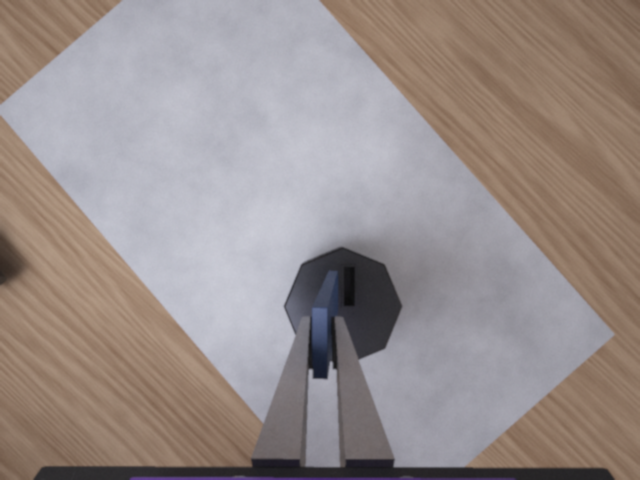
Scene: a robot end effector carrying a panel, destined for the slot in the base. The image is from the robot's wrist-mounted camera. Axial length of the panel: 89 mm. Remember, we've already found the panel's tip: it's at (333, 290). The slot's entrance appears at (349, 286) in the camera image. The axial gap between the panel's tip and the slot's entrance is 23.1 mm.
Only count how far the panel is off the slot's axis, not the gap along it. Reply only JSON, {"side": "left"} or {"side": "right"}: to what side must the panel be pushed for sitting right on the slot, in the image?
{"side": "right"}
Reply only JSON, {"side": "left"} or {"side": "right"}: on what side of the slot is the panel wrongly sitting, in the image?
{"side": "left"}
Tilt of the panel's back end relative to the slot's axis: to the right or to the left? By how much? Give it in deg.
Left, 5 degrees
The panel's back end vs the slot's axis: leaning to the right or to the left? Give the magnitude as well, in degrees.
Left, 5 degrees
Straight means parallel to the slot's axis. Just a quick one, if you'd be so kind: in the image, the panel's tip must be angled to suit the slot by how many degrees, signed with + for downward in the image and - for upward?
+4°
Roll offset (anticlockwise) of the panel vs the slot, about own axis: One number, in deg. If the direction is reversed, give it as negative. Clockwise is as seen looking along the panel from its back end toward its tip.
0
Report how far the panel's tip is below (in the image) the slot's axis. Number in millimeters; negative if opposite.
-0.1
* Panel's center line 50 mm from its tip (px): (327, 312)
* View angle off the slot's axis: 9 degrees
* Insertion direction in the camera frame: [0.01, 0.02, 1.00]
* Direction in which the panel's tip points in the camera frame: [0.10, -0.05, 0.99]
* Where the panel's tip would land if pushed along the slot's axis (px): (332, 286)
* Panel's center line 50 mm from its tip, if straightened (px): (337, 305)
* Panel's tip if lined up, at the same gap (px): (352, 291)
